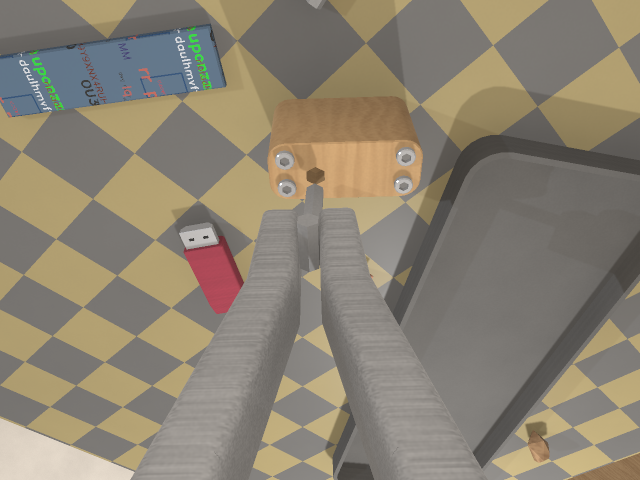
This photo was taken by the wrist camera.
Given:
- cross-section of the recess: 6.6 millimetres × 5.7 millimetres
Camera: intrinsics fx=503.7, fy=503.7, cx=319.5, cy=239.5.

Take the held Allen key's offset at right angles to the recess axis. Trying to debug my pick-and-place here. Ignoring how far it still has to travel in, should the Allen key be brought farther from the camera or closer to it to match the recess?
Closer

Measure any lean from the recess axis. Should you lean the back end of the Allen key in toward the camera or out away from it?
away

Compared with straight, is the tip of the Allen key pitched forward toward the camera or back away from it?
The tip is pitched back away from the camera.

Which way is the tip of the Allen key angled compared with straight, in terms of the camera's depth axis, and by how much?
Away from the camera, 2°

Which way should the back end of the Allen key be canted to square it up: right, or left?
It should be canted right.

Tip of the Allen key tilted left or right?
Right
